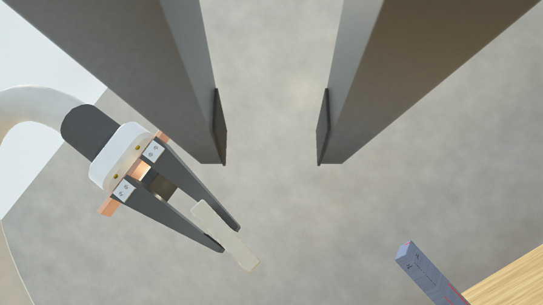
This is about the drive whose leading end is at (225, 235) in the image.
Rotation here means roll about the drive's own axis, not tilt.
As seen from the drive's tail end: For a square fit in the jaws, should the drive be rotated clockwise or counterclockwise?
Clockwise
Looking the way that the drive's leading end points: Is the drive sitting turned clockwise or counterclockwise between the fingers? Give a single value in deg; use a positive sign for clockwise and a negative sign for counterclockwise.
-10.8
